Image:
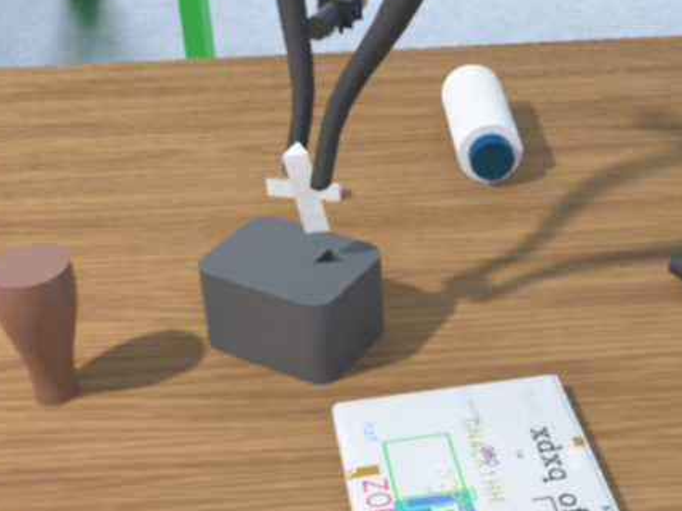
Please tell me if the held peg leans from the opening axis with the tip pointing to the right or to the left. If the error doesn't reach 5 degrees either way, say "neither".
right
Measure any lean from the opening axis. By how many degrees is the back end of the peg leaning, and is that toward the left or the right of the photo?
9.8°, toward the left.
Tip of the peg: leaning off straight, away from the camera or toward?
Away
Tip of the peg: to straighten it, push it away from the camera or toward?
Toward
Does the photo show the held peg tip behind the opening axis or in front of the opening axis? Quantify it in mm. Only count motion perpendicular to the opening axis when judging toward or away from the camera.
0 mm
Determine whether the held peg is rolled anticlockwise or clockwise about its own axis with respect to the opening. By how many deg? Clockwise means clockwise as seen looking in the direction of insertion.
Unclear from this view: probably between 15.0 degrees clockwise and 14.0 degrees anticlockwise. I'd look again from closer, or from another side.
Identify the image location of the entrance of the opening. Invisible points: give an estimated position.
(328, 257)
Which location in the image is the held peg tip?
(318, 227)
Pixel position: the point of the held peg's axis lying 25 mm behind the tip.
(299, 162)
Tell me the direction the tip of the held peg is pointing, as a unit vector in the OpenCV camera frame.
[0.20, 0.75, 0.63]
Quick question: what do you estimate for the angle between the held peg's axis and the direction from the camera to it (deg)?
54.4 degrees
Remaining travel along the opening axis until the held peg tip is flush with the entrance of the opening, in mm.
12 mm
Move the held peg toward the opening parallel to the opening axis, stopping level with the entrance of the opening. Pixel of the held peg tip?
(321, 258)
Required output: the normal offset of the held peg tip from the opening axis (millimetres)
3 mm
